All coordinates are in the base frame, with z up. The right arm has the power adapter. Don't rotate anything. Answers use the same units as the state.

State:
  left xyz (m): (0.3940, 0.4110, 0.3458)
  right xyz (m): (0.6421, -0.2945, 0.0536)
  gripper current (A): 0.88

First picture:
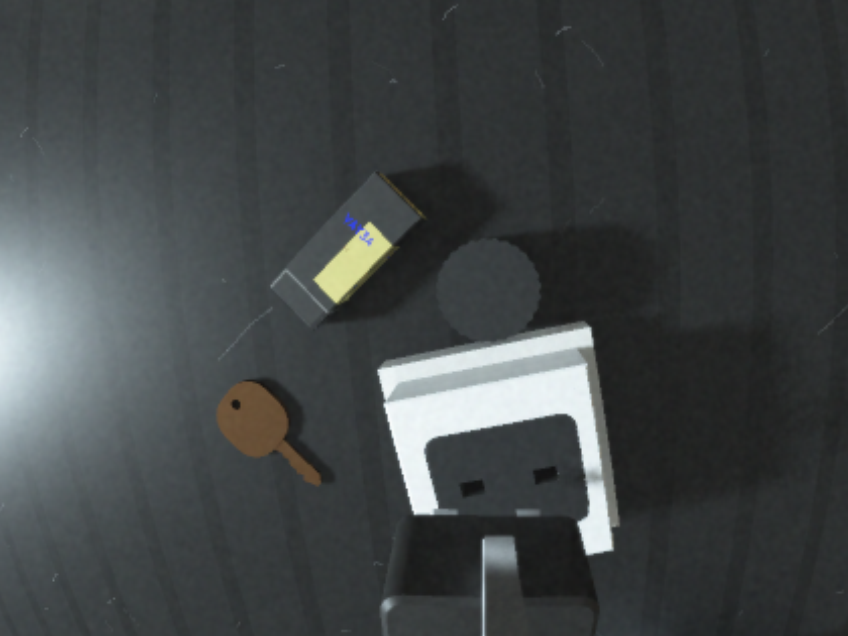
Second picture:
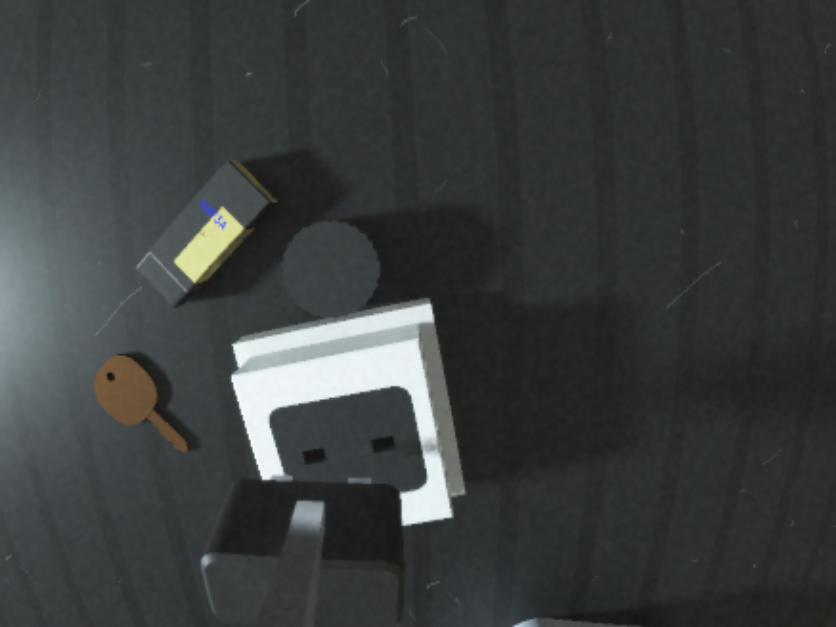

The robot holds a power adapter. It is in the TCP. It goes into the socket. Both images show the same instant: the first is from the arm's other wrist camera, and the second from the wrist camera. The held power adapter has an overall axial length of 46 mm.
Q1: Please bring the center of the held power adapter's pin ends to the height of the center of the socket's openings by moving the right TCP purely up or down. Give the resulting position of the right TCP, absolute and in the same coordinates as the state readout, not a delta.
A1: (0.6421, -0.2945, 0.0367)

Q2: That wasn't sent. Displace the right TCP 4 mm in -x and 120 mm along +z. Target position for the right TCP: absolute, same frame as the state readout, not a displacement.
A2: (0.6381, -0.2945, 0.1736)
